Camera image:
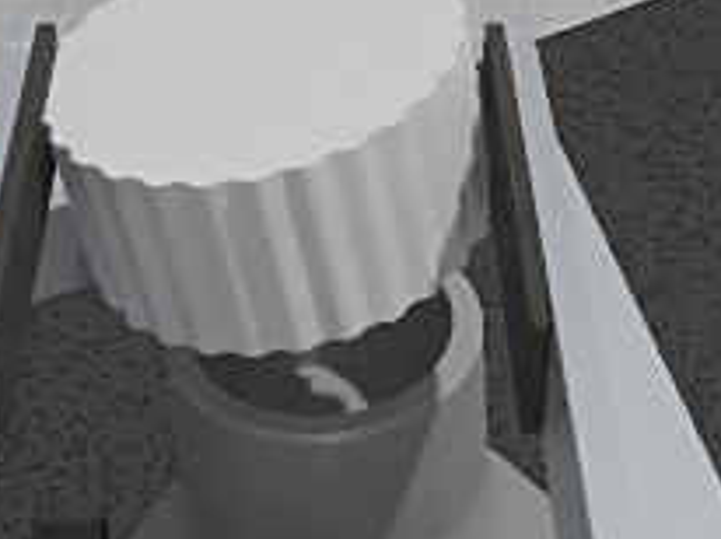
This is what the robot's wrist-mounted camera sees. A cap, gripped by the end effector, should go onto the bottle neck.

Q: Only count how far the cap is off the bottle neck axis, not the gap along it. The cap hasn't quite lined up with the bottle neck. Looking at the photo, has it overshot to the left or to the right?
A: It has overshot to the left.
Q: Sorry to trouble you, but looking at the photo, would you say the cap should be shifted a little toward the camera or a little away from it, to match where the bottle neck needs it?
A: away
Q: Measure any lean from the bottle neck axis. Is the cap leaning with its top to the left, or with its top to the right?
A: Top to the left
